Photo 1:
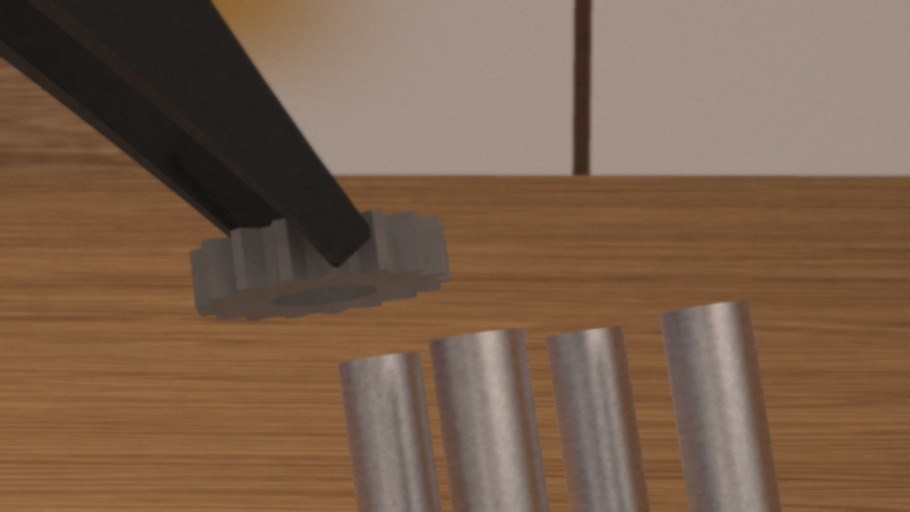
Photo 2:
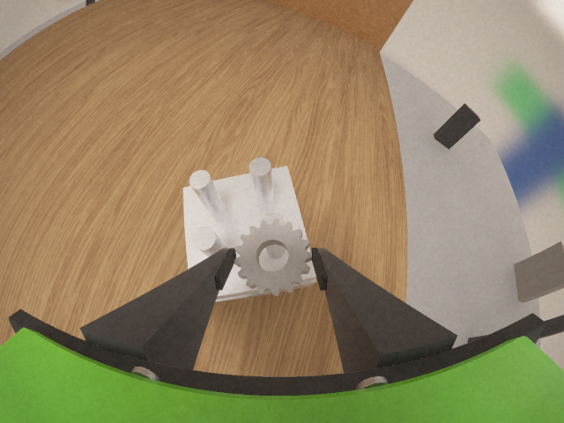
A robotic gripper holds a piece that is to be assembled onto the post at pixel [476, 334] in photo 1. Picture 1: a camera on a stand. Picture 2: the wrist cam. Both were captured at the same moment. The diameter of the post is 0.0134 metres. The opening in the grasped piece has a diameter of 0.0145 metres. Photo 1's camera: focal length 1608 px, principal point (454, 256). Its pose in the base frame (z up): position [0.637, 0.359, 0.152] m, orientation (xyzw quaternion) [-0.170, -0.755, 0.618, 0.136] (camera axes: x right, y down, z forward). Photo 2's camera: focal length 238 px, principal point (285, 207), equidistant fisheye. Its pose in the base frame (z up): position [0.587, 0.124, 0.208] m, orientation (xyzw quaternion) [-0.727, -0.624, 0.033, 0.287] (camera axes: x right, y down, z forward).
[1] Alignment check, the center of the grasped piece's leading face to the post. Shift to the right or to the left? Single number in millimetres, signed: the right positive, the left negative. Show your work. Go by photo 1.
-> Leading end at (324, 296), post at (476, 334)
Gap along the axis ≈ 7.8 mm
Pushed straight on, it lands at (332, 353)
Its miss has a component of 145.3 px to the left
Scale that way ≈ 7.3 px/mm
Offset = 145.3 / 7.3 = 19.9 mm
=> 19.9
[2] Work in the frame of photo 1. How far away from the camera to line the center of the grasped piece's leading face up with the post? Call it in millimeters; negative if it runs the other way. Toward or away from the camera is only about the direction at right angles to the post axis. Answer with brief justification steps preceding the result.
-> Photo 1: leading end at (324, 296), post at (476, 334)
Photo 2: leading end at (274, 259), post at (272, 224)
Let g be the gap along the axis, d the offset away from photo 1's camera, and s the offset to the right in photo 1
s ≈ -19.9 mm
In photo 1 it looks 8.1 mm out along the axis: 1.0 g - 0.04 d = 8.1
In photo 2 it looks -1.3 mm across the axis (right is positive): -0.95 d + 0.31 s = -1.3
Solving: g = 7.9 mm, d = -5.1 mm
=> 5.1
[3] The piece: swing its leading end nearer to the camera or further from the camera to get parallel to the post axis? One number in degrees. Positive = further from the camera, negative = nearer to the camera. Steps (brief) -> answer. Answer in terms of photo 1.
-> Leading end at (324, 296)
10 mm back along its center line: (315, 224)
If it were straight, that would be at (314, 223)
The difference has a component of 0.8 px further from the camera
At about 0.96 px/mm, that's 0.8 / 0.96 = 0.8 mm
Its tail end leans asin(0.8 / 10) = 5° that way, so its leading end points nearer to the camera
=> 5
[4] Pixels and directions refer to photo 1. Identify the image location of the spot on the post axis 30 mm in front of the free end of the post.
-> (446, 123)
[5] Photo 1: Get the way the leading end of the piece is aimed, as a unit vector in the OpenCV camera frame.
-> [0.14, 0.98, -0.17]
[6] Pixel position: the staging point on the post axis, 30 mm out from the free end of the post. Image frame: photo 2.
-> (268, 198)
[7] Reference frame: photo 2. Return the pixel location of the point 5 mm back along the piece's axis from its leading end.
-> (272, 256)
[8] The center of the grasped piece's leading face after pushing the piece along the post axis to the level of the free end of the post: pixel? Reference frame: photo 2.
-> (274, 262)
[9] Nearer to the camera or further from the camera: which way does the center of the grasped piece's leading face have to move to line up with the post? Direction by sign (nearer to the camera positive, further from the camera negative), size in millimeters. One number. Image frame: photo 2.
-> -20.5
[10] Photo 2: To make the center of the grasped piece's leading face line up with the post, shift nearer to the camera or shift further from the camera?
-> further
